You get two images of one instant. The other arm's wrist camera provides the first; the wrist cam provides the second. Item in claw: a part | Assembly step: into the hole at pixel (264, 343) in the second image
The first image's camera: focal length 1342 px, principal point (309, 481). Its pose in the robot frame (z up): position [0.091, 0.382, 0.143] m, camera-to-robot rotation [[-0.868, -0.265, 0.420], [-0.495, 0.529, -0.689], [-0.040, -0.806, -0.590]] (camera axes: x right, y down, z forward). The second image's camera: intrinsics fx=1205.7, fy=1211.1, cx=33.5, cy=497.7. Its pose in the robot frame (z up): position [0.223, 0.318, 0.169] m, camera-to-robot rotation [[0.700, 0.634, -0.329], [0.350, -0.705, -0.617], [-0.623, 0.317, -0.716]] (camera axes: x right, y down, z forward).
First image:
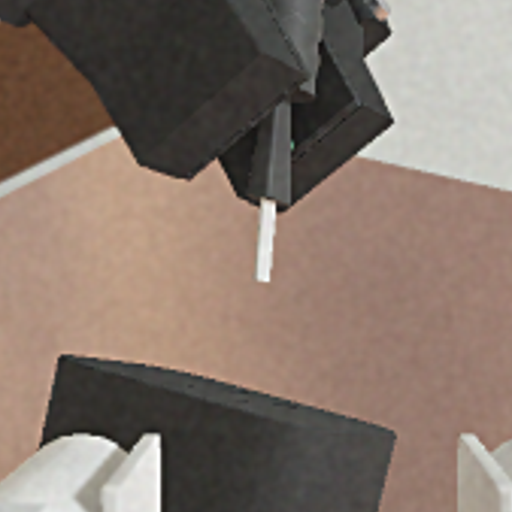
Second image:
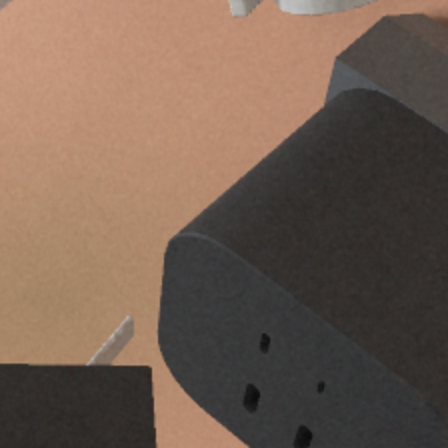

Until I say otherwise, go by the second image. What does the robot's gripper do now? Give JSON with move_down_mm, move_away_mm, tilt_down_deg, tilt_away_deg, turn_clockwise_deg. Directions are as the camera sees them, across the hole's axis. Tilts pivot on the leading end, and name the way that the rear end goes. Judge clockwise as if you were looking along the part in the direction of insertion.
{"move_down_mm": 11.9, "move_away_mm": 11.7, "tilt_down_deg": -7, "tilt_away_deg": 4, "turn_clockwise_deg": 3}
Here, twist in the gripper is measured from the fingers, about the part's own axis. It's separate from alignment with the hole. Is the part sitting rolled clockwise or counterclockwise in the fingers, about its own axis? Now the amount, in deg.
Can't tell exactly from this view: somewhere between 10° clockwise and 19° counterclockwise. A closer look or another angle would help.
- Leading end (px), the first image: (261, 281)
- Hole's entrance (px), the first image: (241, 401)
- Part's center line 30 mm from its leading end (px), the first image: (283, 41)
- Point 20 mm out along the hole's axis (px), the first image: (274, 262)
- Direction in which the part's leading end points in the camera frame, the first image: [-0.10, 0.99, 0.08]
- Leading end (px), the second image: (131, 325)
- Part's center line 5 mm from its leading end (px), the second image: (104, 357)
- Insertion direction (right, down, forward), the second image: [0.71, -0.65, 0.27]
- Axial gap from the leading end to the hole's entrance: 16.9 mm
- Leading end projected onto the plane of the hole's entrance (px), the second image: (234, 234)
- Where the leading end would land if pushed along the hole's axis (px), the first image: (231, 409)
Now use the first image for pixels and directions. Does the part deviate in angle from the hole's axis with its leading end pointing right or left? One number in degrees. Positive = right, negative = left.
+8
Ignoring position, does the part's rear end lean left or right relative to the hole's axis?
Left
